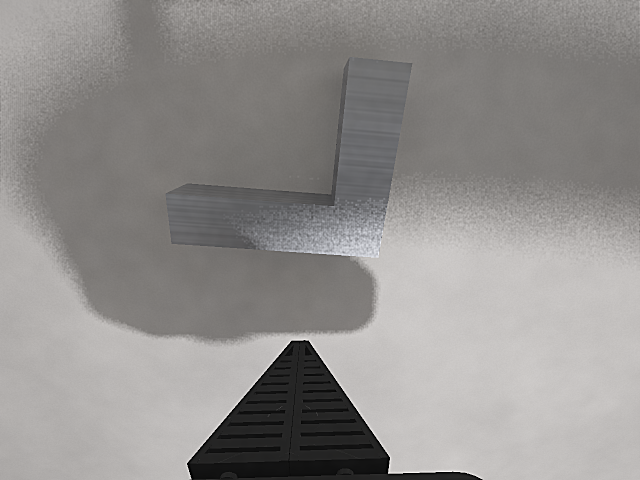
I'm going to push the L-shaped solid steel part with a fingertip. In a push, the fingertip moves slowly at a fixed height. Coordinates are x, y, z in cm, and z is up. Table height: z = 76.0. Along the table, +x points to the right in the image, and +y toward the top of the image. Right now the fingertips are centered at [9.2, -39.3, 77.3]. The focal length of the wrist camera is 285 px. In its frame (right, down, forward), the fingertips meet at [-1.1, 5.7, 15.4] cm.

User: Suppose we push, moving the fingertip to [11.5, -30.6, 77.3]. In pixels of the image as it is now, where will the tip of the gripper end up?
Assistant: [350, 184]

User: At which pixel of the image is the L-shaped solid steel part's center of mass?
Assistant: [309, 191]

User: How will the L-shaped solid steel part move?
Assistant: It slides, and turns counterclockwise by about 25° (seen from above).

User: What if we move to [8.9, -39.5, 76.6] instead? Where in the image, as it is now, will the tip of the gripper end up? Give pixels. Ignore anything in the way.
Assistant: [295, 339]

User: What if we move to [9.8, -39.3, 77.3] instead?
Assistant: [311, 345]
